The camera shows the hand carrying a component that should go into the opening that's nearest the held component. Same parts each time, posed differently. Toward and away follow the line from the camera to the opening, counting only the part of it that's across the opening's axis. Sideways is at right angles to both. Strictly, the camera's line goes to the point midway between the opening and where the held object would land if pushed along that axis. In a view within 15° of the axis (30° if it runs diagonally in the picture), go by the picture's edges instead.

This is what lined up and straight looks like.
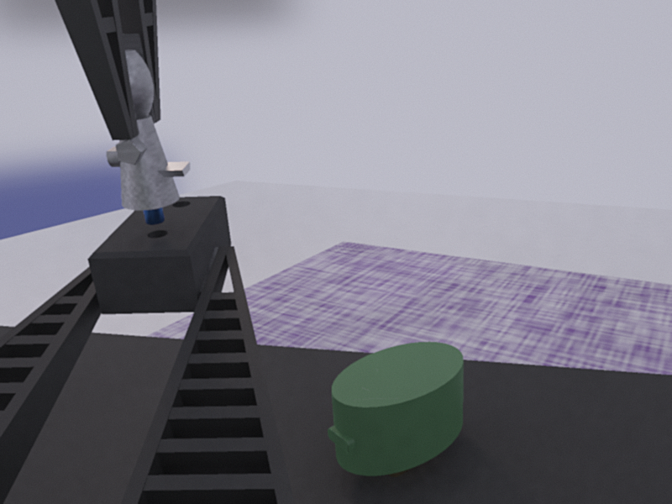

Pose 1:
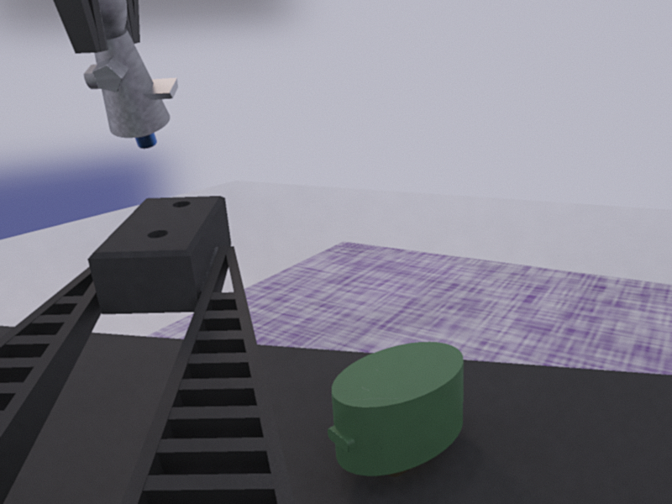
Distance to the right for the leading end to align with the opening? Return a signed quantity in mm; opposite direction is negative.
-1.6
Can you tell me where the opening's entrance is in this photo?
(157, 234)
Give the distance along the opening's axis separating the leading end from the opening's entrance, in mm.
22.3 mm

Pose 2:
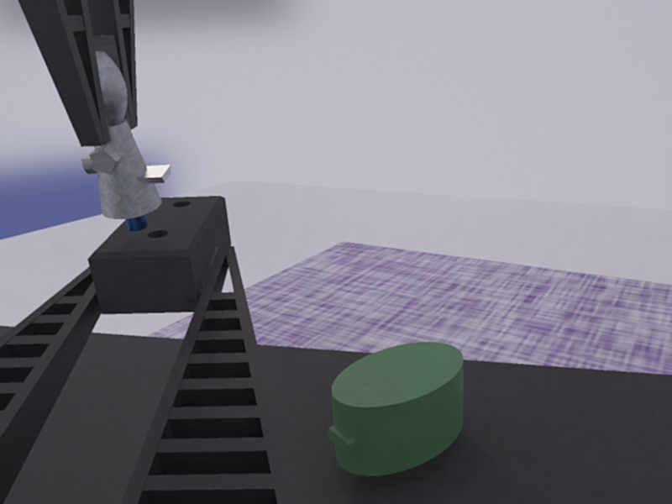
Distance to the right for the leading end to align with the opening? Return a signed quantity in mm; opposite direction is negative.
4.1
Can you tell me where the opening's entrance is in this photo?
(157, 234)
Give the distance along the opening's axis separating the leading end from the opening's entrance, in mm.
3.8 mm
